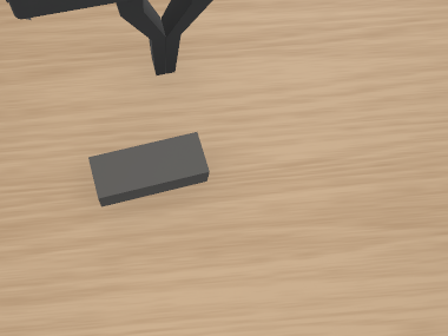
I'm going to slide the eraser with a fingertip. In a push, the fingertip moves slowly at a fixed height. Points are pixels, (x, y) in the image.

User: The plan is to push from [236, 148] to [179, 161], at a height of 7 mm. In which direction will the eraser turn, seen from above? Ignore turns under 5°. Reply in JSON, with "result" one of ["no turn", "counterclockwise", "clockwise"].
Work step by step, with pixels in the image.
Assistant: In the image, it goes mostly left.
The center of mass is at [149, 169].
The push's line passes through the center of mass.
Pushing left, through the center of mass, slides it with almost no turn.
Answer: {"result": "no turn"}
